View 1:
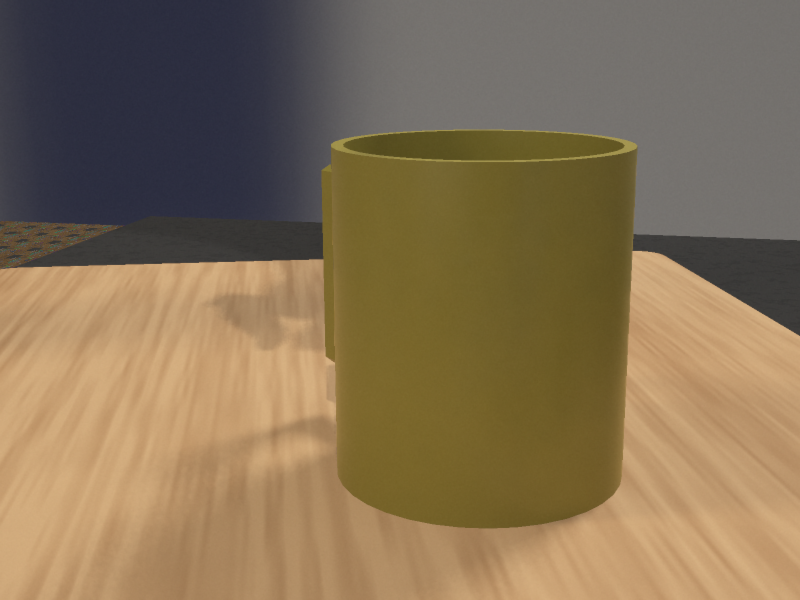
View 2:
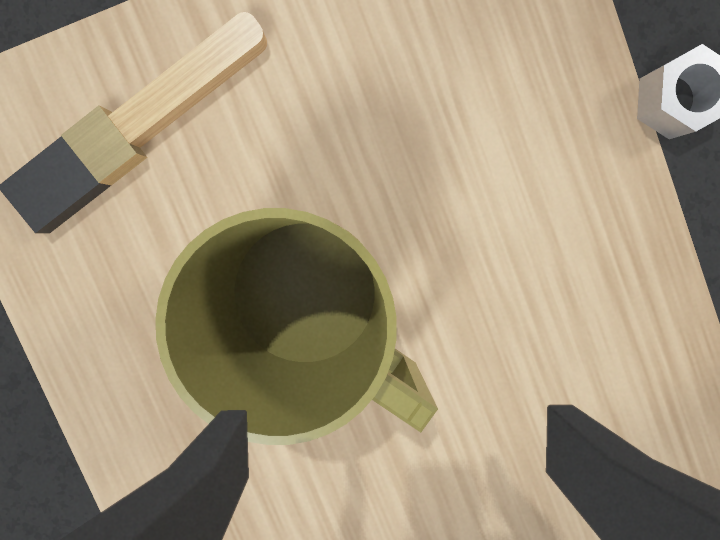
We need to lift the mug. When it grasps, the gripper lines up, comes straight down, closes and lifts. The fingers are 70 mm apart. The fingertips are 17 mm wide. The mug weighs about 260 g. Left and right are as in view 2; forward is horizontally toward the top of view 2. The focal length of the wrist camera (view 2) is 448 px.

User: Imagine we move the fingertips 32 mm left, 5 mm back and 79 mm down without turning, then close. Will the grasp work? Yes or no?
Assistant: No
